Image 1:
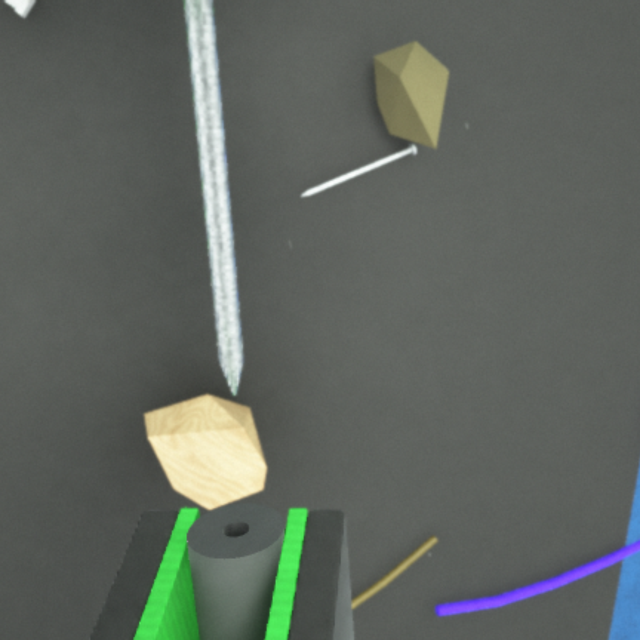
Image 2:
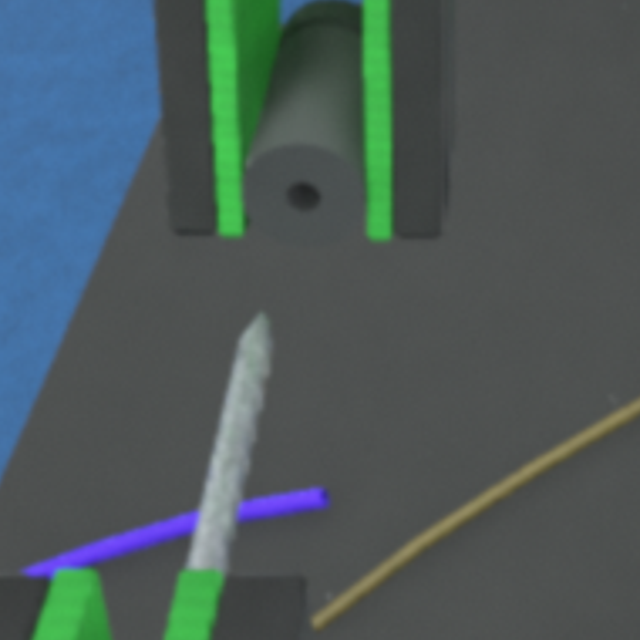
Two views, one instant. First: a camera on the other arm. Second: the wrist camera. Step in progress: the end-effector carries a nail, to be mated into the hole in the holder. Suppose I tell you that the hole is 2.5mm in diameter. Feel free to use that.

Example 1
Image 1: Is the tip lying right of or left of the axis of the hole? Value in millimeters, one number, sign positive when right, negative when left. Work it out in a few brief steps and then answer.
Tip at [234, 394], hole at [236, 529]
Gap along the axis ≈ 13.7 mm
Pushed straight in, it lands at [247, 529]
Its miss has a component of 10.8 px right
Scale that way ≈ 11.07 px/mm
Offset = 10.8 / 11.07 = 1.0 mm
So: 1.0

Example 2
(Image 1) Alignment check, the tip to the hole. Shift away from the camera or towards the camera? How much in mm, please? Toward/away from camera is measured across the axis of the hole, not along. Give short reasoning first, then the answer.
Image 1: tip at [234, 394], hole at [236, 529]
Image 2: tip at [263, 314], hole at [303, 197]
Let g be the gap along the axis, d the offset away from image 1's camera, and s the offset to the right in image 1
s ≈ 1.0 mm
In image 1 it looks 11.3 mm out along the axis: 0.84 g + 0.55 d = 11.3
In image 2 it looks -1.0 mm across the axis (right is positive): 0.48 d - 0.88 s = -1.0
Solving: g = 13.6 mm, d = -0.2 mm
So: away, 0.2 mm
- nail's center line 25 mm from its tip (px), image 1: [206, 85]
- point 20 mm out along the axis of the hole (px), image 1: [216, 325]
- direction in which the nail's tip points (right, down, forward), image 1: [0.00, 0.94, 0.34]
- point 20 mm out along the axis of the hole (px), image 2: [266, 377]
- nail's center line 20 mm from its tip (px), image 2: [212, 541]
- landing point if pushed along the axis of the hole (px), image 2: [288, 196]

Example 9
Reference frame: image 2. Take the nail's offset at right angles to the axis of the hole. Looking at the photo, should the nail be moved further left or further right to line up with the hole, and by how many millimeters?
Further right, 1.0 mm

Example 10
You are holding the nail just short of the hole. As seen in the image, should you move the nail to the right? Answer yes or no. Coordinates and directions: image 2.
Yes

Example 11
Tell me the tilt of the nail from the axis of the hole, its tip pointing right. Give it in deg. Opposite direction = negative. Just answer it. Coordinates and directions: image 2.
0
